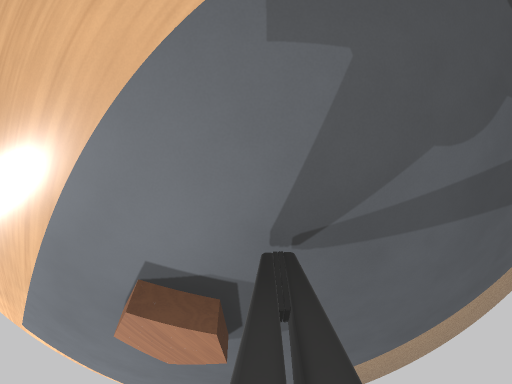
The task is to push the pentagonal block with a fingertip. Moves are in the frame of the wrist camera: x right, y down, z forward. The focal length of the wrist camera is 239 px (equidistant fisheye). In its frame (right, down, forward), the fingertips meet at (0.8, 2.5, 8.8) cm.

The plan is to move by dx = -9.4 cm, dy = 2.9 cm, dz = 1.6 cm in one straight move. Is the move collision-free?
No
